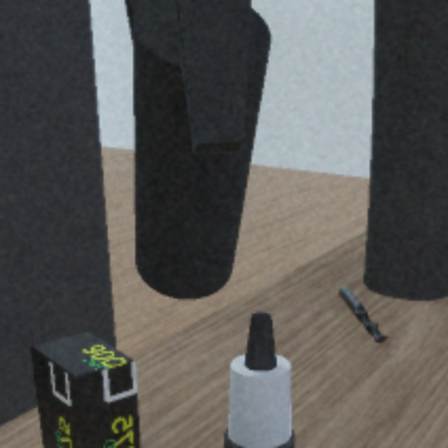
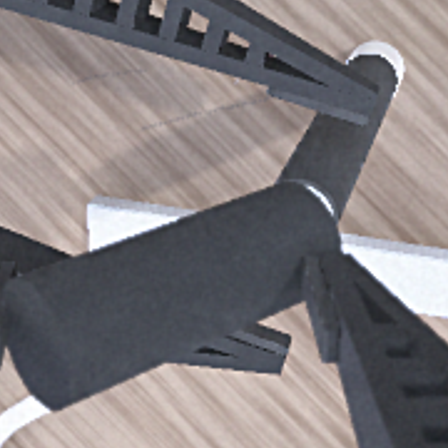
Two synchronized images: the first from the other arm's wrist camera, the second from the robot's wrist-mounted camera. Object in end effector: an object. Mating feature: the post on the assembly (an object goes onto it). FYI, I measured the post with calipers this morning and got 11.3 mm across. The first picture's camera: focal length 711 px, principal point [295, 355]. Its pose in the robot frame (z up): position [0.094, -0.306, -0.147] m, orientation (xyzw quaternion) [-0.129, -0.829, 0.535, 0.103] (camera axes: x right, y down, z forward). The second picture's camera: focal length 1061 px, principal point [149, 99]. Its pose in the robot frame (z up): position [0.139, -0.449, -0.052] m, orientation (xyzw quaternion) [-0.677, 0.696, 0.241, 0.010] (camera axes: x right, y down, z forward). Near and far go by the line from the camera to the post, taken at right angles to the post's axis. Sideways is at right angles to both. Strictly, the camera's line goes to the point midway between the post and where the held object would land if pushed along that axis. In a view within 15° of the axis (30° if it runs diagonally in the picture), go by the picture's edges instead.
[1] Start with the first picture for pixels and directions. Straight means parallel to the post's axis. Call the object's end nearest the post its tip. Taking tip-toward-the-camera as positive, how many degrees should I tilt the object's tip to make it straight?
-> 33.4 degrees
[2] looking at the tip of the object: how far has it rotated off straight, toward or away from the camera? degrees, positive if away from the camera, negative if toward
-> +33.4°
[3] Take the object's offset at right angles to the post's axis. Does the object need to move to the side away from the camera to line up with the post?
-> No
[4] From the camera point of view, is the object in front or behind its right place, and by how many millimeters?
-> Behind, 5 mm
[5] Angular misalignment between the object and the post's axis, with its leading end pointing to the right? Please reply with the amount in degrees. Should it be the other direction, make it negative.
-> -5.8
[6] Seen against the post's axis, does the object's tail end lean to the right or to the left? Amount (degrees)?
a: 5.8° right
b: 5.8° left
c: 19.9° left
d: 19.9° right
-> a
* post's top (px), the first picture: [261, 315]
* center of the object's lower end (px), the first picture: [184, 262]
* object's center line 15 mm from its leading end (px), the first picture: [189, 197]
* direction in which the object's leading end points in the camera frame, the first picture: [-0.18, 0.53, 0.83]
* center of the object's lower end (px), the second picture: [302, 237]
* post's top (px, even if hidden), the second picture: [267, 277]
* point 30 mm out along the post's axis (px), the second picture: [208, 391]
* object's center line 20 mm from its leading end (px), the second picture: [187, 283]
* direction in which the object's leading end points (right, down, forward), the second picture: [0.81, -0.22, 0.55]
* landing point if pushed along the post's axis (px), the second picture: [313, 213]
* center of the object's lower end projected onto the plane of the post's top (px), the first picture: [186, 306]
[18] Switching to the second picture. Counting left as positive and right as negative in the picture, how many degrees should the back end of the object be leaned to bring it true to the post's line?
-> -30.9°
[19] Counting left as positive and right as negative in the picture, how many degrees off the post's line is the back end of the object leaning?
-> 30.9°
